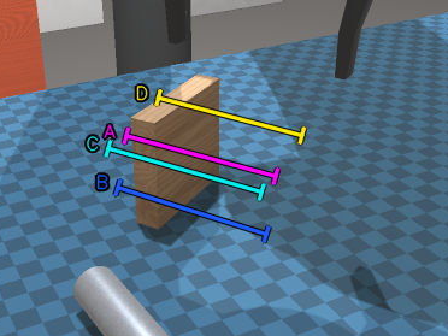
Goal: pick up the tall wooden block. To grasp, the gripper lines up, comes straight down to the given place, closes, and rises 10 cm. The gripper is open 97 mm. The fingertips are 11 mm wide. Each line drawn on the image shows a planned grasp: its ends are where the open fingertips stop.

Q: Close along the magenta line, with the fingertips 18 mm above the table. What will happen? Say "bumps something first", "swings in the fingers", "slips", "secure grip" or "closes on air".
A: secure grip
